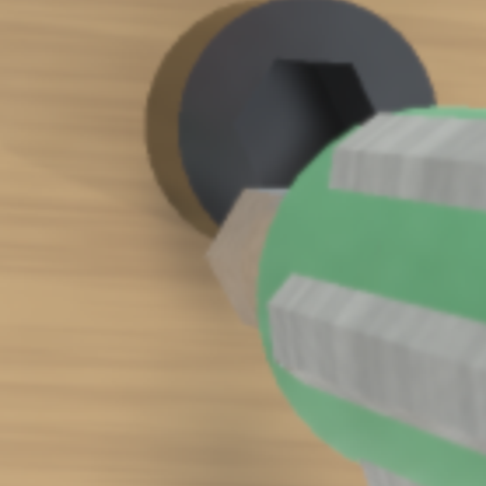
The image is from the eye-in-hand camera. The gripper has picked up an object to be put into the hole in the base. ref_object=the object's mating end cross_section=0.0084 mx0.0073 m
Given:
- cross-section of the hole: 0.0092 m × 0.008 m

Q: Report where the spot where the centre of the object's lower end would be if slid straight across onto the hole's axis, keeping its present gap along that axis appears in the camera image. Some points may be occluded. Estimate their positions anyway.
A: (363, 133)
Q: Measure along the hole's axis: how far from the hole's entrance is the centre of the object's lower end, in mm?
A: Can't tell exactly when looking along the axis: roughly 4 to 27 mm. A side view would settle it.
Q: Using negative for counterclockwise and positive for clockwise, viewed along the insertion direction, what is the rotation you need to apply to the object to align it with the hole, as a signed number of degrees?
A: +3°
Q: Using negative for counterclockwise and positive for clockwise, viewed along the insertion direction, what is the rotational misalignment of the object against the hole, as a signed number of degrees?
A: -3°
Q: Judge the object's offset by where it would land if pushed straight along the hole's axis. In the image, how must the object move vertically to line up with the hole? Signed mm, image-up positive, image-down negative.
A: +6.7 mm
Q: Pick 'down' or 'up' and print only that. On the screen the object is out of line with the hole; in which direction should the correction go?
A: up
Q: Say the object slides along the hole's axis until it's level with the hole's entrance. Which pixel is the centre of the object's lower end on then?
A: (230, 244)
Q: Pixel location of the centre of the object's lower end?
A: (279, 256)
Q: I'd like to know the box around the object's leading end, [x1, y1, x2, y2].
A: [217, 198, 339, 313]
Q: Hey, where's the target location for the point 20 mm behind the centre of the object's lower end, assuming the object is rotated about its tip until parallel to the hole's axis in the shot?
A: (364, 276)
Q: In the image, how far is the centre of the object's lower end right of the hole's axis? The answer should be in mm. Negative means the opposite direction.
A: -4.8
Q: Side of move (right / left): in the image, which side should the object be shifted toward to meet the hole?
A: Right
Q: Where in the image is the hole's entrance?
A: (309, 129)
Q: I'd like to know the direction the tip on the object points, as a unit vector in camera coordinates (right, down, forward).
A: [-0.24, -0.08, 0.97]
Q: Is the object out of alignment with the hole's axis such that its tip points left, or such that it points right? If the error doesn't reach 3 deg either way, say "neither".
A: neither
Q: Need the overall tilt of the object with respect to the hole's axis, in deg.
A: 0
